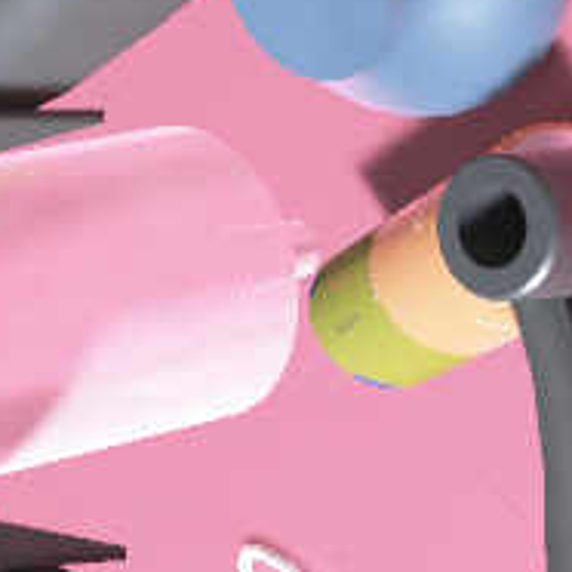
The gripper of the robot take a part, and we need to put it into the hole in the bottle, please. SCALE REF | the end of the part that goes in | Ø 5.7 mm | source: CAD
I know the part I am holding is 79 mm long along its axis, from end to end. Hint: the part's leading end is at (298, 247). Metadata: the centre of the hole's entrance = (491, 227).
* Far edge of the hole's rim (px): (457, 229)
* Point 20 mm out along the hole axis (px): (267, 241)
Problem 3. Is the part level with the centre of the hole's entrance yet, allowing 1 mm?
No
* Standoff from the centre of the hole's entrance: 0.0084 m
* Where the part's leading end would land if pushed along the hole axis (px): (384, 242)
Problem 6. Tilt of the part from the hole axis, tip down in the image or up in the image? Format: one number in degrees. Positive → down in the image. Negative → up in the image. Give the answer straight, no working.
-7
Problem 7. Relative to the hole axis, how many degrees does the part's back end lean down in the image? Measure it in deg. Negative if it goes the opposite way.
+7
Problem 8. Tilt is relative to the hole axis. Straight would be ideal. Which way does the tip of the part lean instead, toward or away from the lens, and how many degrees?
Away from the lens, 4°
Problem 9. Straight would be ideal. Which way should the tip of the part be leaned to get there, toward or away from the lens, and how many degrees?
Toward the lens, 4°
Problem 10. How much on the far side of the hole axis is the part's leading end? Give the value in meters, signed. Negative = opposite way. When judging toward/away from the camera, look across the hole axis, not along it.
+0.0110
